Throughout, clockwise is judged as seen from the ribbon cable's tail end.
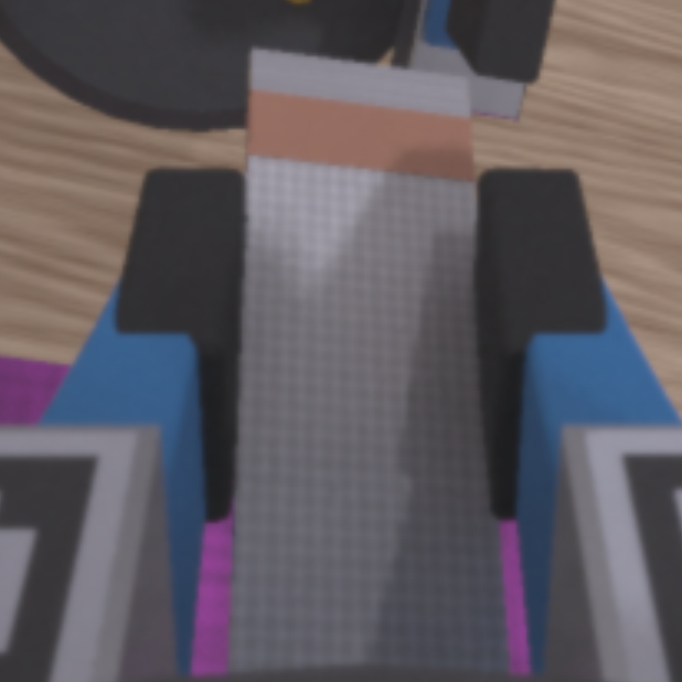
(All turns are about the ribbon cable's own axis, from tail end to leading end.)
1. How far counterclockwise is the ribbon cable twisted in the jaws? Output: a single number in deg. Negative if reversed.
-16
